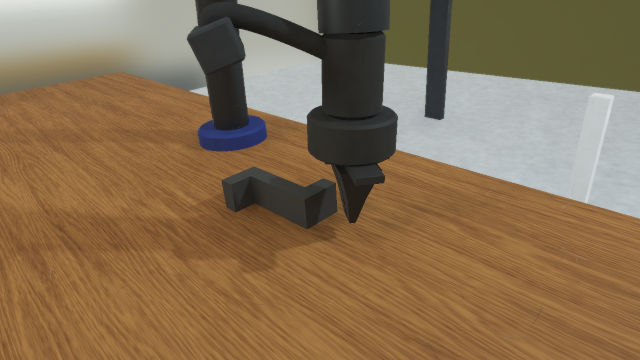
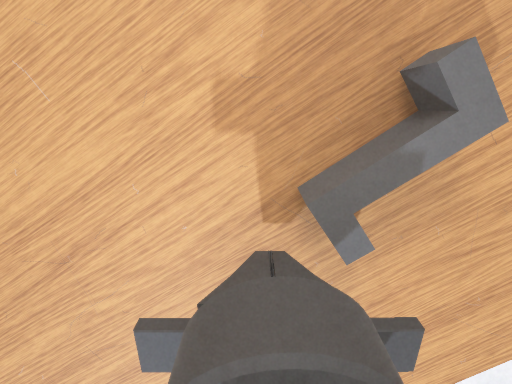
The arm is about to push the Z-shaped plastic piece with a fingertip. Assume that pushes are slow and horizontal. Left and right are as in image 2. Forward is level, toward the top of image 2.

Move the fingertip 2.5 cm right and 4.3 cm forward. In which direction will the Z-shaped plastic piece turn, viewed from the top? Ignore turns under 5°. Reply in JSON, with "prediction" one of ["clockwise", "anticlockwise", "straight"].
{"prediction": "clockwise"}

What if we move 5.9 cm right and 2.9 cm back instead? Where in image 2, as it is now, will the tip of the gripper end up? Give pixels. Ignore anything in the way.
[372, 299]

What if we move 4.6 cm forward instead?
[271, 170]
